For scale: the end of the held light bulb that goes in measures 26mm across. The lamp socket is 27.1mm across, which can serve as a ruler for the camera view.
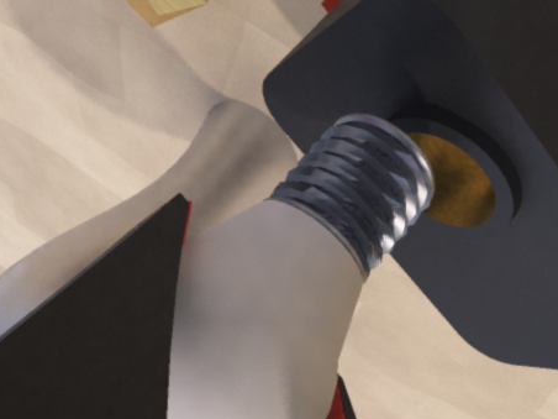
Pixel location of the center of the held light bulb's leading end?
(383, 160)
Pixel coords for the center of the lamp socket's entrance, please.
(438, 182)
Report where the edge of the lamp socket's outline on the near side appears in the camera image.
(466, 153)
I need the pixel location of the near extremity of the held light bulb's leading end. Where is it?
(404, 131)
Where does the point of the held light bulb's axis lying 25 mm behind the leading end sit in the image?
(310, 246)
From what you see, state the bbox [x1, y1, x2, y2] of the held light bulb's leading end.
[336, 114, 433, 203]
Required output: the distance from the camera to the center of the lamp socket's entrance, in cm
15.0 cm
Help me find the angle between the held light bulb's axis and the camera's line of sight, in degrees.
57
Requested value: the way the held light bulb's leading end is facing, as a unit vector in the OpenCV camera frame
[0.63, -0.72, 0.28]
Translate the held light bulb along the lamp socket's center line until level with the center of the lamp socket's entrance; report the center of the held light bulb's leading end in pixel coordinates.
(409, 130)
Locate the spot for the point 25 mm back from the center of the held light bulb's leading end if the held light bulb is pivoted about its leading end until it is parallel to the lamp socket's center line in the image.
(310, 246)
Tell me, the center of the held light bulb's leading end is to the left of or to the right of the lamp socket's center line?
Left
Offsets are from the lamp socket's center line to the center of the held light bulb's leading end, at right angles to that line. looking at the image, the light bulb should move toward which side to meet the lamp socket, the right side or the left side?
the right side
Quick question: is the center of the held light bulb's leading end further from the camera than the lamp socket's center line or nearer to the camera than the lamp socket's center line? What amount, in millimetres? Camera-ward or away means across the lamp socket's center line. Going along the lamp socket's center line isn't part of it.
8.0 mm nearer
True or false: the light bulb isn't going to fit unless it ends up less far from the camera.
False
